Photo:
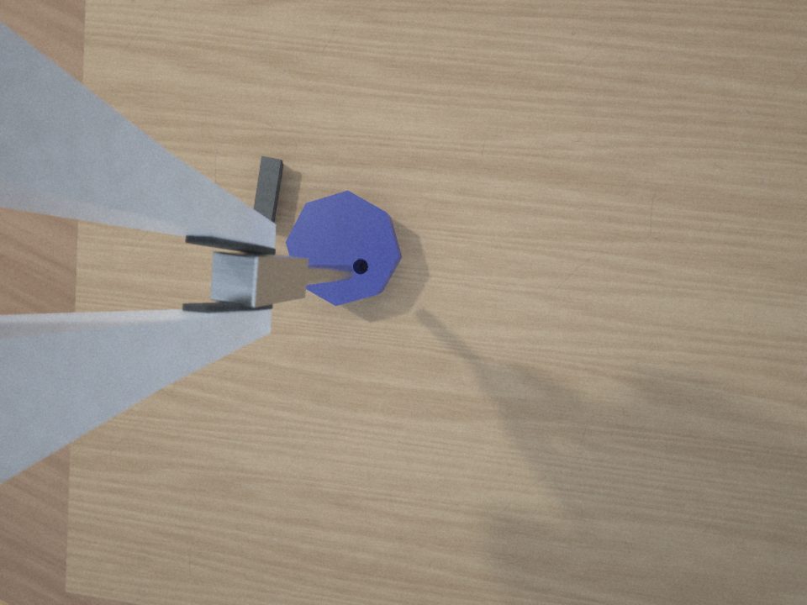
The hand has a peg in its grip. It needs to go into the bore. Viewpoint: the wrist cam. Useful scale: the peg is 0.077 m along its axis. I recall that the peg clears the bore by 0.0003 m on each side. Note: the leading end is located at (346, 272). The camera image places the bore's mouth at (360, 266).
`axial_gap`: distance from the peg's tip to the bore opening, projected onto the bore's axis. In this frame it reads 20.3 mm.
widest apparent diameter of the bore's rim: 15 px
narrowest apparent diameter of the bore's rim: 15 px
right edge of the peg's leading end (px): (352, 272)
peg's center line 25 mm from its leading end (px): (322, 273)
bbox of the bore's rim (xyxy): [352, 259, 367, 274]
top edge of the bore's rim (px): (360, 259)
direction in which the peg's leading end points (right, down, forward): [0.20, -0.09, 0.98]
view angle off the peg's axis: 20.7 deg
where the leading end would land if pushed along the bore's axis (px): (356, 271)

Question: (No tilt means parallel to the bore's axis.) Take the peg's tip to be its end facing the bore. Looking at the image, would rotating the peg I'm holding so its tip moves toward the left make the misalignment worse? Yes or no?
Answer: No

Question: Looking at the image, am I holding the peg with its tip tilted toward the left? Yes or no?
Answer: No

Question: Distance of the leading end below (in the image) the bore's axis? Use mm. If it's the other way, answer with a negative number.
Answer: 2.5

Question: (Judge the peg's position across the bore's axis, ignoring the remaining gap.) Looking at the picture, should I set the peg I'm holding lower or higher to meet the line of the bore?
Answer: higher

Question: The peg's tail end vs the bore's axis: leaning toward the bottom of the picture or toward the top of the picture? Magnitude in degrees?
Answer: down, 0.6 deg
